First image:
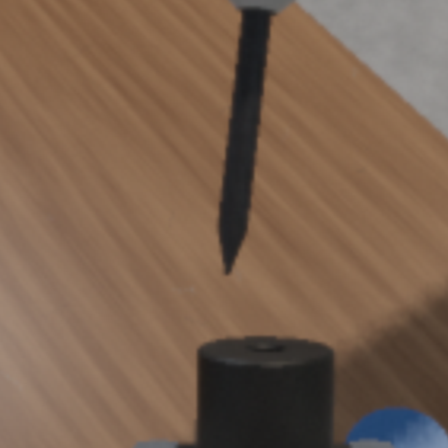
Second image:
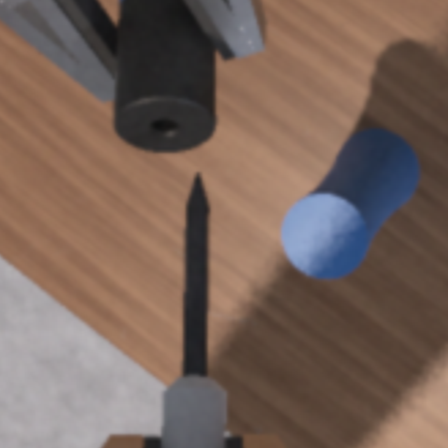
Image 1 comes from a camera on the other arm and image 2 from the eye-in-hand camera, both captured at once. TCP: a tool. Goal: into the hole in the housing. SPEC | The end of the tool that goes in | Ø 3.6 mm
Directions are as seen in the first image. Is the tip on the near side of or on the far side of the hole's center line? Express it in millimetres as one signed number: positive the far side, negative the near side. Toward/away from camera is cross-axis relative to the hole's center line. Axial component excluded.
2.3
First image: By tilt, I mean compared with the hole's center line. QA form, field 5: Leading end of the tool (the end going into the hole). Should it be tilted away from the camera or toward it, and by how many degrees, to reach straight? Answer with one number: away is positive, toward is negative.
8°
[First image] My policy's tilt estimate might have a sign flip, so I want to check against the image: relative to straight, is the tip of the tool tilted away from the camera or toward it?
The tip is tilted toward the camera.
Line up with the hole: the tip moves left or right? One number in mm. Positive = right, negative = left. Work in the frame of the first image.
4.7
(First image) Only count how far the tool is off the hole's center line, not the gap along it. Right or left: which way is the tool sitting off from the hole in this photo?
left
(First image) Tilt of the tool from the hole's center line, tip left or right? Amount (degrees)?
Left, 6°
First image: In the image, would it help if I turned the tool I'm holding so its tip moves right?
Yes
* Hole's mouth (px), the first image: [266, 348]
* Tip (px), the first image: [227, 275]
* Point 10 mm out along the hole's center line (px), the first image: [267, 263]
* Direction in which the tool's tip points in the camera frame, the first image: [-0.11, 0.99, -0.12]
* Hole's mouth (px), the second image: [164, 127]
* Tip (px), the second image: [198, 172]
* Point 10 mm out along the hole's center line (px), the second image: [163, 183]
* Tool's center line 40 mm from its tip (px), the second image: [193, 436]
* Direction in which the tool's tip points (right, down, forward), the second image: [0.01, -0.93, 0.36]
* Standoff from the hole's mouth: 8.2 mm
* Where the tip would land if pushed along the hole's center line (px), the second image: [198, 126]
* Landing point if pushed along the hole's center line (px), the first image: [226, 344]
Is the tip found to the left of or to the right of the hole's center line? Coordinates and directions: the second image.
Right
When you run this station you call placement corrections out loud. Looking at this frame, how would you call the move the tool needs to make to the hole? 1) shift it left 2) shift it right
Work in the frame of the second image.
1
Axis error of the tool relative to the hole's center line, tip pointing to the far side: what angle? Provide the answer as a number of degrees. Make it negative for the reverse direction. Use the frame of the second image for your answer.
-9
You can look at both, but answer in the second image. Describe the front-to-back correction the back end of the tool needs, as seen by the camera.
Leaning toward the camera
